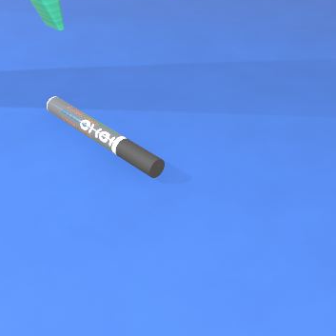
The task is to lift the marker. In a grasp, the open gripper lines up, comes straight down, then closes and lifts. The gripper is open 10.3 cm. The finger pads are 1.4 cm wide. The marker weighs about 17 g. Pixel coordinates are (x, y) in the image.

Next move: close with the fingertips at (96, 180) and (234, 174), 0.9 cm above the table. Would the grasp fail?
Yes.
